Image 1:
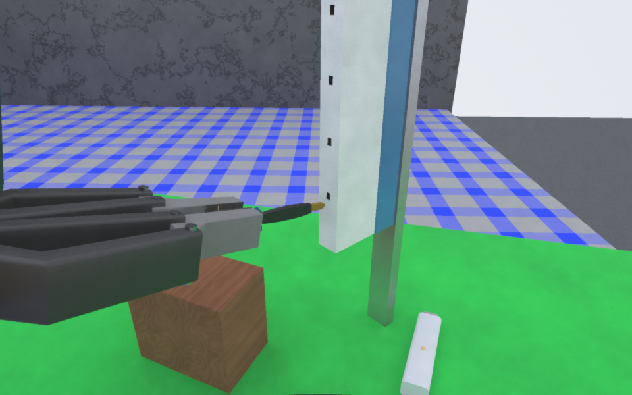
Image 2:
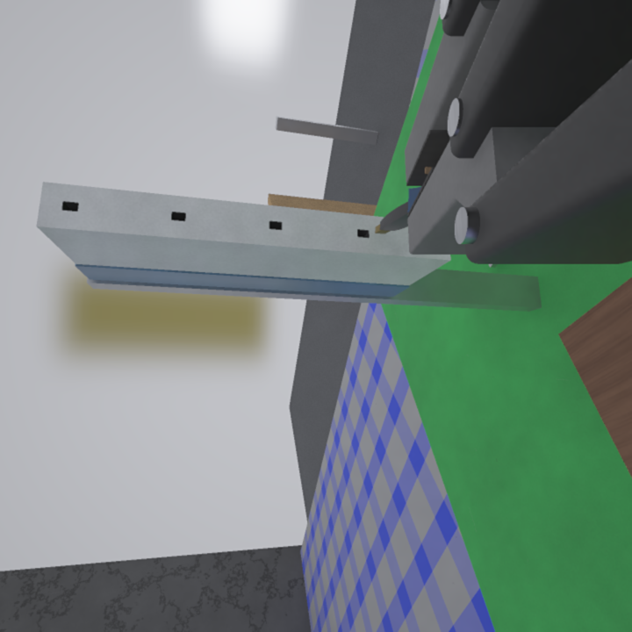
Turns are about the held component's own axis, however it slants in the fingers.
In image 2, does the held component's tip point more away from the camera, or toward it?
Away
